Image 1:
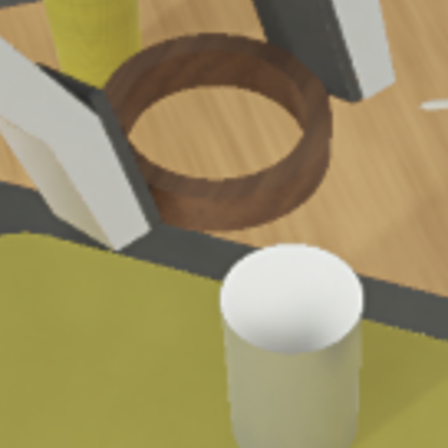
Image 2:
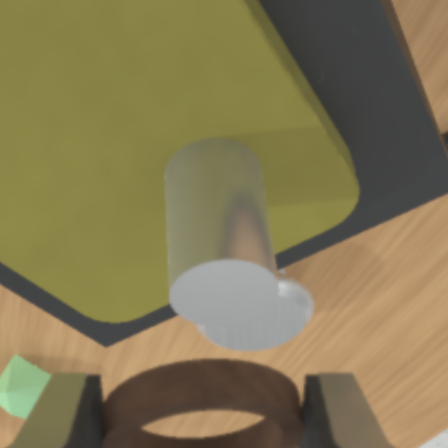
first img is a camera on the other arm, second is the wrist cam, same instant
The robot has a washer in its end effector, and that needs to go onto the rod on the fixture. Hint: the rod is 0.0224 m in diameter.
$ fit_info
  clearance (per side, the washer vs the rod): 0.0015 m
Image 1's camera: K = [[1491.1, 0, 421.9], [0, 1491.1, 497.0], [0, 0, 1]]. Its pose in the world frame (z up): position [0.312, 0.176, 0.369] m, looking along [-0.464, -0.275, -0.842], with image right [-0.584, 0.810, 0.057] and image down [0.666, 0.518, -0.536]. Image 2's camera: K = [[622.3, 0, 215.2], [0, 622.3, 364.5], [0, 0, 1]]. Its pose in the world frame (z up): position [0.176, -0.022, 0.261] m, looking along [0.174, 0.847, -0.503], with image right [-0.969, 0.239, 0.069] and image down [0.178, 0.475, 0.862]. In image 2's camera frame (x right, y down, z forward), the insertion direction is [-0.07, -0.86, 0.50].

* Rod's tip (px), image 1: [291, 297]
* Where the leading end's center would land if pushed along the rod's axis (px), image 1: [227, 282]
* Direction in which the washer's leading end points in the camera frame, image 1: [-0.08, 0.54, 0.84]
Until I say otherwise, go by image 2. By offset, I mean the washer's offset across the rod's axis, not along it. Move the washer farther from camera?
Yes
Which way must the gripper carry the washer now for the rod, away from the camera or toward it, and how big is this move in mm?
Away from the camera, 9.0 mm.
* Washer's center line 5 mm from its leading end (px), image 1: [215, 122]
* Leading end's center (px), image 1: [217, 148]
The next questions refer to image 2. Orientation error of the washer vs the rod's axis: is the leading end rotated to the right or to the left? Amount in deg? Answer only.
Left, 1°
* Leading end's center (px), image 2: [201, 406]
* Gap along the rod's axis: 29.1 mm
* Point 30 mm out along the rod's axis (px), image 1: [288, 160]
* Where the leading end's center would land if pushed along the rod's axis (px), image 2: [193, 269]
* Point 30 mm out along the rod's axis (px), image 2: [237, 431]
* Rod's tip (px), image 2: [224, 295]
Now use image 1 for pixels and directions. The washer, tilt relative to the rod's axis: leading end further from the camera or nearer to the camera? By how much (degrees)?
0°
